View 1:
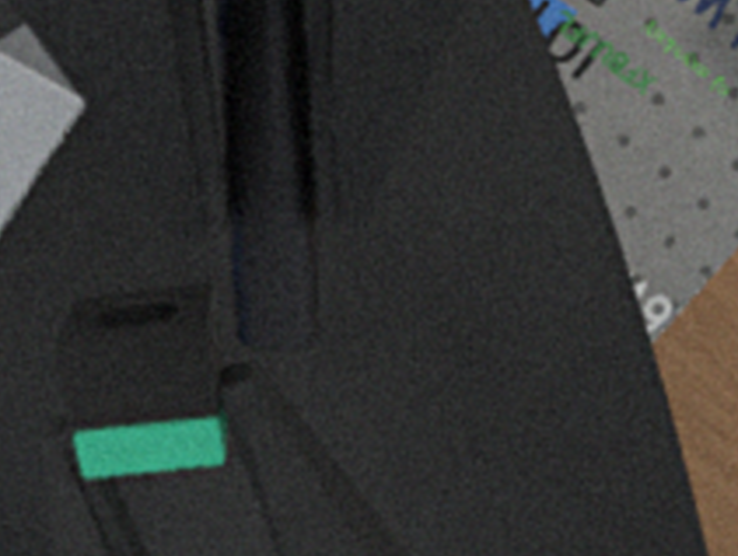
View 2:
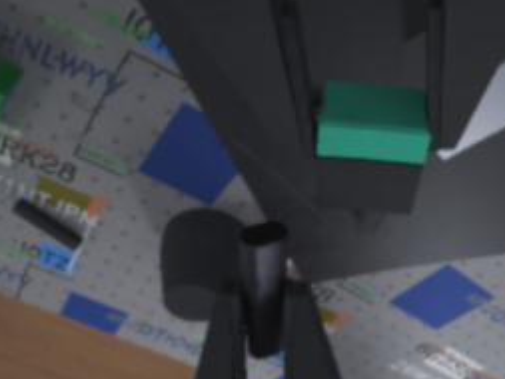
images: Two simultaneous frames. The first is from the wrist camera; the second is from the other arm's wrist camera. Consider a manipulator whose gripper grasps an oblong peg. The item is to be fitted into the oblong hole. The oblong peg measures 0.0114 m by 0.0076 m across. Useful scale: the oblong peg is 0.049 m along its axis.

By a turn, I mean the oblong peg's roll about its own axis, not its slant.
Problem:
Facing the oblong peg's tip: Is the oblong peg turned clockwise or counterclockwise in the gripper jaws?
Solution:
counterclockwise
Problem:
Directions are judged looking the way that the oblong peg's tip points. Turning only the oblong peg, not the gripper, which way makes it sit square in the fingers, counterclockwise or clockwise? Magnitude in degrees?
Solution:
22° counterclockwise
